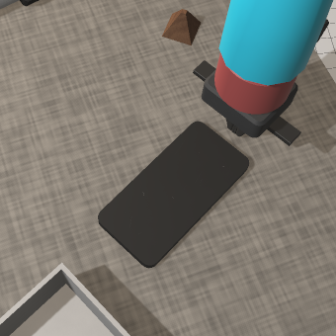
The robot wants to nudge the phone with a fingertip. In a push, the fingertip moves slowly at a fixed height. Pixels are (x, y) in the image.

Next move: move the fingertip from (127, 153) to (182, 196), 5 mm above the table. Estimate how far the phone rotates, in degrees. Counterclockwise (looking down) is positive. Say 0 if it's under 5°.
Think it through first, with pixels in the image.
In the image, it goes mostly right.
The center of mass is at (174, 190).
The push's line passes through the center of mass.
Pushing right, through the center of mass, slides it with almost no turn.
Answer: 0
